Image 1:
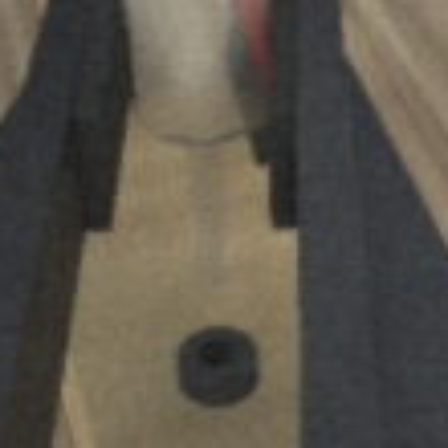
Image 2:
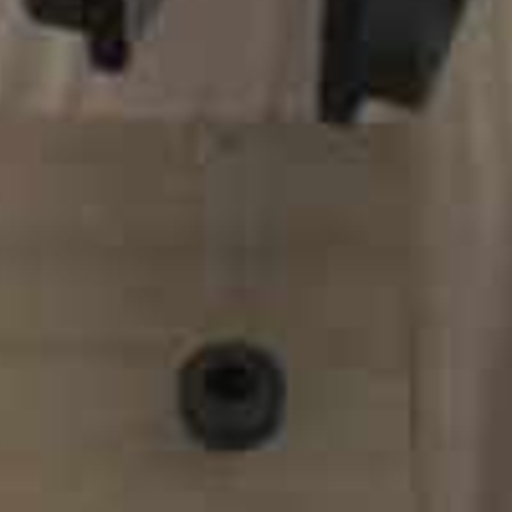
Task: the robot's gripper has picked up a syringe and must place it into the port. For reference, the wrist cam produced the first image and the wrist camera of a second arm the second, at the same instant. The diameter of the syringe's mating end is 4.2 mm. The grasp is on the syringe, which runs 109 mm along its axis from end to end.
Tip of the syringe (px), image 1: (212, 278)
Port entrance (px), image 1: (217, 352)
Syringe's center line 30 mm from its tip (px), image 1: (199, 51)
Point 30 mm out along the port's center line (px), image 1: (205, 141)
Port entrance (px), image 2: (231, 380)
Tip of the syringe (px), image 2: (230, 298)
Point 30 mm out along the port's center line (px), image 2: (229, 135)
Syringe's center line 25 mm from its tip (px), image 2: (230, 70)
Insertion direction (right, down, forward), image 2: [-0.03, 0.69, 0.73]
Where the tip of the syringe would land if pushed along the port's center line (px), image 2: (231, 380)
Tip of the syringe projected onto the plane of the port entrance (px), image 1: (217, 352)
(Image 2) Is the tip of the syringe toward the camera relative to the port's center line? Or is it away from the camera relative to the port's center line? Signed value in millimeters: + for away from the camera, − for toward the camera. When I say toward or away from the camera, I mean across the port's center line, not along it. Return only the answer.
0
